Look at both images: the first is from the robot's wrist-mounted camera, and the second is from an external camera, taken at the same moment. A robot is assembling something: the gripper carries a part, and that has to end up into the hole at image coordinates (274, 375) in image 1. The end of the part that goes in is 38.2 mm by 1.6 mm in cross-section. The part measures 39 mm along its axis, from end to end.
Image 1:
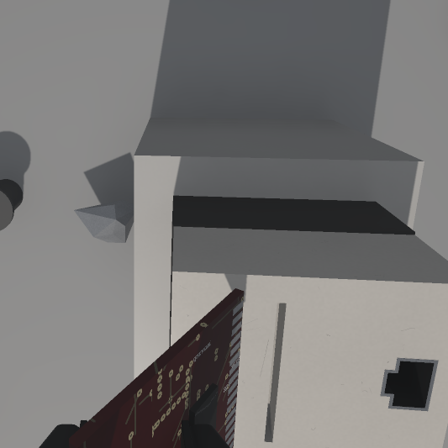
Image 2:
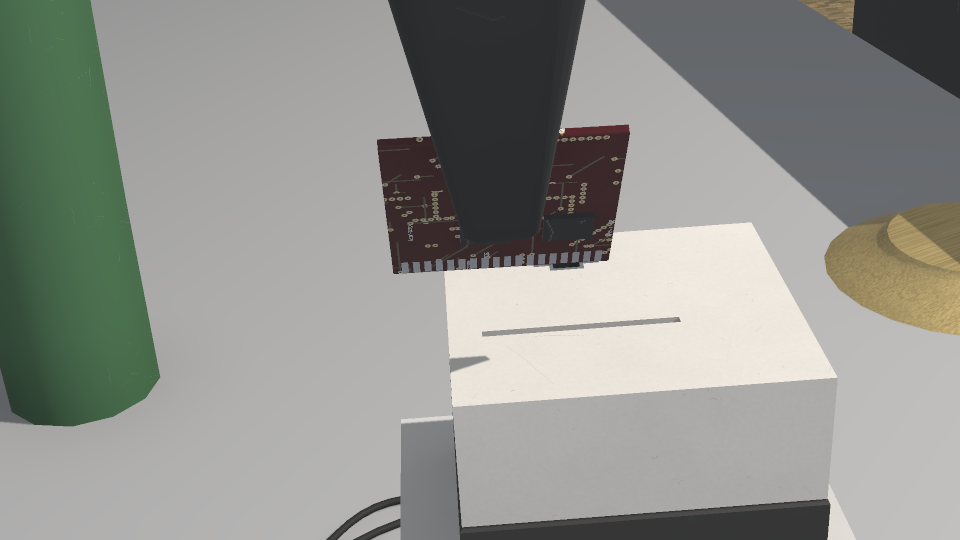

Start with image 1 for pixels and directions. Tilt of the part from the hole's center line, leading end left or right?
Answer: Right

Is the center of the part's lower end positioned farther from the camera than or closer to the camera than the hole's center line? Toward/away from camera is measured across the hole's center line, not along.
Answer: Closer

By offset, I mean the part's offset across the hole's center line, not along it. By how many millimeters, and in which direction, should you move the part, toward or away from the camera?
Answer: 18.2 mm away from the camera

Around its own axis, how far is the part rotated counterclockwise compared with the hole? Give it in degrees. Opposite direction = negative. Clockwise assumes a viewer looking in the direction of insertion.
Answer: 0

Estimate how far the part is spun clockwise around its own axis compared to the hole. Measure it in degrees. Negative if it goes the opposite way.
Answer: 0

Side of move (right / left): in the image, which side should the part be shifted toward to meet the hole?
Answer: Right

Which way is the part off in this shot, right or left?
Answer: It's off to the left.
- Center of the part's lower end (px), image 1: [234, 382]
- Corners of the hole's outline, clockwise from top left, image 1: [277, 302], [286, 303], [272, 442], [264, 441]
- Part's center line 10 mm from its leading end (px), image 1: [206, 416]
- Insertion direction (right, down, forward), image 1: [0.10, -0.26, 0.96]
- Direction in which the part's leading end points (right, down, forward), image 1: [0.63, -0.22, 0.75]
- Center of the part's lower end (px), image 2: [500, 263]
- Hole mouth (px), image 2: [581, 326]
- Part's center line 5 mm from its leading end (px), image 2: [501, 249]
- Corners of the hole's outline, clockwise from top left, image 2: [481, 331], [678, 316], [680, 321], [482, 336]
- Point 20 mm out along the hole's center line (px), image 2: [579, 234]
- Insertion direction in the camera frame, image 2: [0.06, 0.89, 0.46]
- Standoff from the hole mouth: 21.6 mm
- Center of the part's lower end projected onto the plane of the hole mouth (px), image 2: [506, 367]
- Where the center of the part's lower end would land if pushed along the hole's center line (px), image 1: [223, 315]
